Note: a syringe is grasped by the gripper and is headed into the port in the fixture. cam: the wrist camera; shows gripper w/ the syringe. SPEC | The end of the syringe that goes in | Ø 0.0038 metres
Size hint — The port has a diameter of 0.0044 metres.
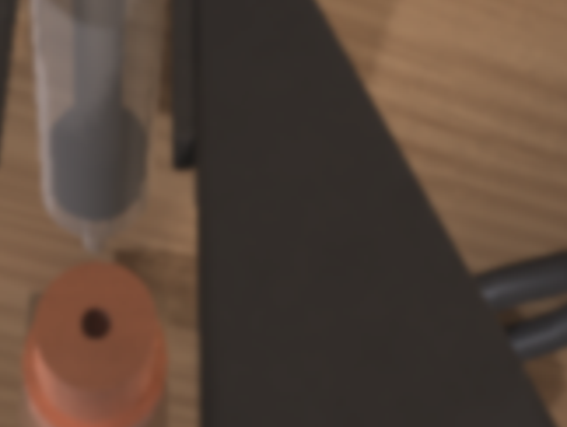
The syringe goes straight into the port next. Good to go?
Yes. It's lined up and straight, so slide it straight in.
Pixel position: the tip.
[97, 240]
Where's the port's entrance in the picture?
[95, 323]
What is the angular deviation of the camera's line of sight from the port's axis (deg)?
21
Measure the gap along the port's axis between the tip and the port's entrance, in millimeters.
24.8
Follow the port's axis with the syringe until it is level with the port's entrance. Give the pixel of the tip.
[96, 323]
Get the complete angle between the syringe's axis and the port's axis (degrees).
0
